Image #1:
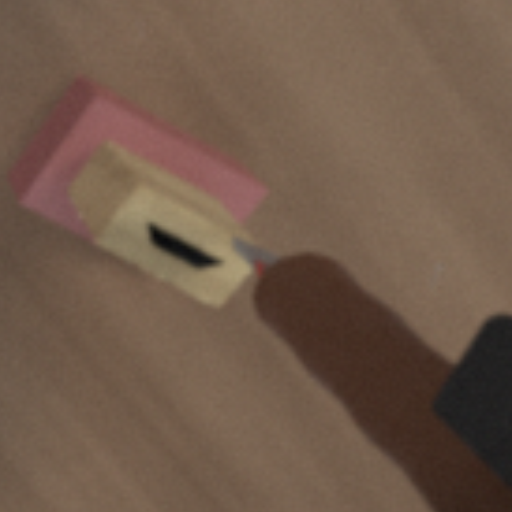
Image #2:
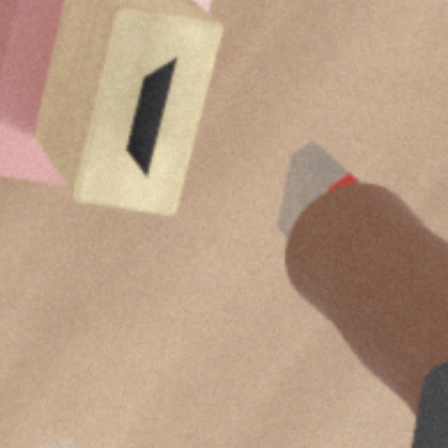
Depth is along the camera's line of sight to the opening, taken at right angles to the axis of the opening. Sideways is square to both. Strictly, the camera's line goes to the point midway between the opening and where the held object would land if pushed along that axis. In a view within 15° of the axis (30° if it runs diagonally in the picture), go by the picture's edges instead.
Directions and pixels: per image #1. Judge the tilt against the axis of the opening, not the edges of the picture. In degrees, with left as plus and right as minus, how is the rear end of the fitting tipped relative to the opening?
-3°

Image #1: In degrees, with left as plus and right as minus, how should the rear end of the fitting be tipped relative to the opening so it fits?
+3°

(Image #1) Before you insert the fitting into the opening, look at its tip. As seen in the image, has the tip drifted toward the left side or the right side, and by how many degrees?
The left side, 3 degrees

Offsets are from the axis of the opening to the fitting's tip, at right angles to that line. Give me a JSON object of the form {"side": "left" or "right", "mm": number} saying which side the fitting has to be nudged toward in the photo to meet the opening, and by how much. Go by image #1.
{"side": "left", "mm": 5.7}

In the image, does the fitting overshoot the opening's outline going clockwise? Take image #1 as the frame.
No.

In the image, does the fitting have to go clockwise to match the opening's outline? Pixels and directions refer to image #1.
Yes.

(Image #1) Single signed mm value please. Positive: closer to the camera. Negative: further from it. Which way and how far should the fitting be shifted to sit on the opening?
-2.3
